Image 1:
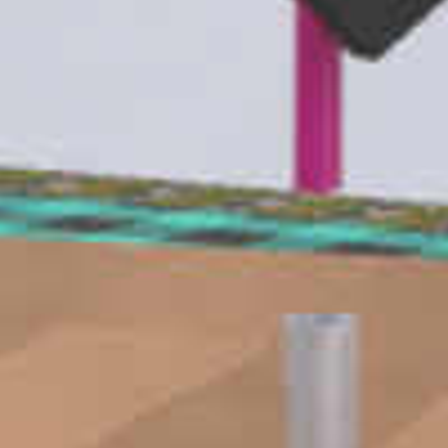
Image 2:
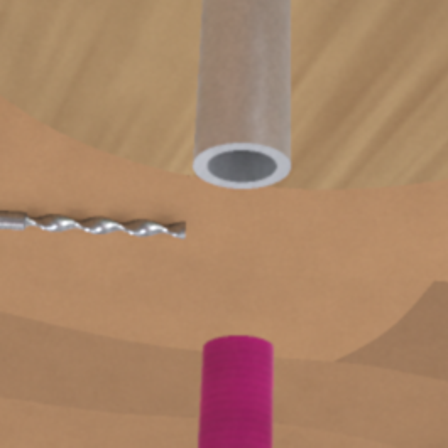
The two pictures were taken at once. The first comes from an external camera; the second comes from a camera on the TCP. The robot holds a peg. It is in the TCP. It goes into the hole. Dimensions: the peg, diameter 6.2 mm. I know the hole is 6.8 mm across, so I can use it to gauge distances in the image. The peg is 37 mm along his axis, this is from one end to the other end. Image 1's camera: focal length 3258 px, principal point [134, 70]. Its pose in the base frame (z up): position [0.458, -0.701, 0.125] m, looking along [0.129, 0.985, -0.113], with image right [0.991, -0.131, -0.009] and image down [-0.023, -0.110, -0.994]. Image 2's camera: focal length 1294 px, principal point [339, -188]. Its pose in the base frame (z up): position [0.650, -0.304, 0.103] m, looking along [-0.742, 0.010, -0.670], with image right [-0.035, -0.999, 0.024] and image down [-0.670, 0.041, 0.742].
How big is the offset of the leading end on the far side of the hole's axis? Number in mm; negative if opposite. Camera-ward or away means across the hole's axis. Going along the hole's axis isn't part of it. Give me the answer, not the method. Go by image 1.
-0.1

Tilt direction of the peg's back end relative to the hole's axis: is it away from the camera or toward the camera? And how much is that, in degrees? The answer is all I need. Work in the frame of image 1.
0°

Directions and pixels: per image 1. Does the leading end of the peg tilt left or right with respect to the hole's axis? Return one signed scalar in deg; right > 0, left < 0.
0

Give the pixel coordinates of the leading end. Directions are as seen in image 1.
[317, 188]

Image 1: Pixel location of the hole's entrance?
[319, 319]

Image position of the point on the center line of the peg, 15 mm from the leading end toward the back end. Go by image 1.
[318, 73]

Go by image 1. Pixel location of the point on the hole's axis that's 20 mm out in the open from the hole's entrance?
[318, 166]

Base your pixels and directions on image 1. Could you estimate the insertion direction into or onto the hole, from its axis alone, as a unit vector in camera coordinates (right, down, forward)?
[0.01, 0.99, 0.11]

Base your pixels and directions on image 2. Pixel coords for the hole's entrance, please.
[242, 166]

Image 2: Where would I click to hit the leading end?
[238, 348]

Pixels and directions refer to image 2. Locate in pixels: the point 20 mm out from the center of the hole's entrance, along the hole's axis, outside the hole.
[235, 381]

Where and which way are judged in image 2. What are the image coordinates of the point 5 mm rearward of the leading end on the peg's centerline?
[236, 408]

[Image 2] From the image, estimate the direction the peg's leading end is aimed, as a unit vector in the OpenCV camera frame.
[-0.02, -0.74, 0.68]

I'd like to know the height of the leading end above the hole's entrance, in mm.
17.1 mm

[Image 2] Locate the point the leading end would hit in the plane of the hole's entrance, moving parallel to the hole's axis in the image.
[243, 167]

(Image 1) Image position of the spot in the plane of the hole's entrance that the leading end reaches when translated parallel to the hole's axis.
[318, 319]
